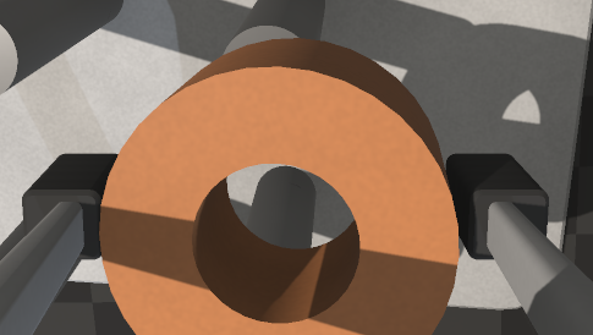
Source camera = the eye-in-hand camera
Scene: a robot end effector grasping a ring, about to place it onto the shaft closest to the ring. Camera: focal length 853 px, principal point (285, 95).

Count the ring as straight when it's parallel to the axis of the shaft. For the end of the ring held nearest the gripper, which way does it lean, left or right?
left

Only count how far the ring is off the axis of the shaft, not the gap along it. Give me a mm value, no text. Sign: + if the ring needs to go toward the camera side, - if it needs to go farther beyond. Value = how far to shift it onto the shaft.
10.9

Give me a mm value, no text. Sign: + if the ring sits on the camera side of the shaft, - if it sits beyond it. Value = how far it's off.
-10.9

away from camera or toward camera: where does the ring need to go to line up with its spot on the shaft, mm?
toward camera, 10.9 mm

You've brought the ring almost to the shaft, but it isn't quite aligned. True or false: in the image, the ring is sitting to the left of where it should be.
False

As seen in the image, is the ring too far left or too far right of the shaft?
Too far right

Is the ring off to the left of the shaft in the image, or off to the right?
It's off to the right.

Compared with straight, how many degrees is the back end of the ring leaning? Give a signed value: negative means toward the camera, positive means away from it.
-3°
